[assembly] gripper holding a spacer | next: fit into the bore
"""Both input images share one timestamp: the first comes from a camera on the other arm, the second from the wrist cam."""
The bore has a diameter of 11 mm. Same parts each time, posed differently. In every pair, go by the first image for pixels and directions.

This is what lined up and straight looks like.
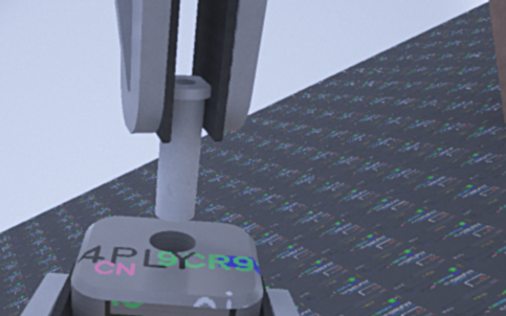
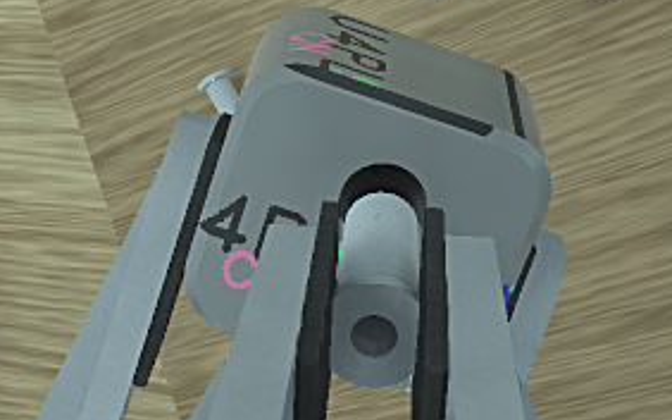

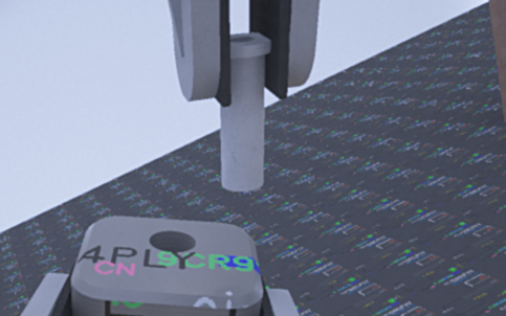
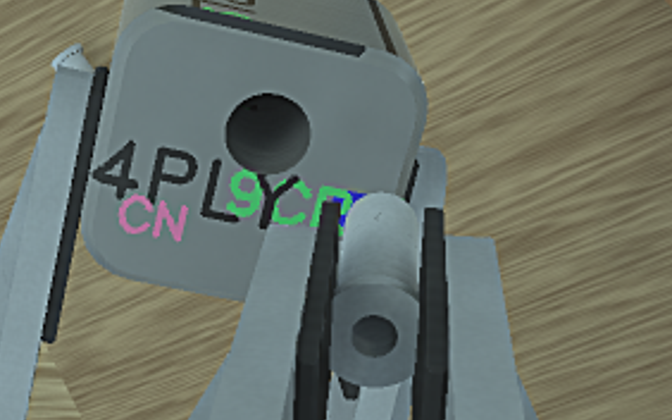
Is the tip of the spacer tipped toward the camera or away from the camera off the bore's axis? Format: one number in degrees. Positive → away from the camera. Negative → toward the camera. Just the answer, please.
1

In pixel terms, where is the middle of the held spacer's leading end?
[242, 183]
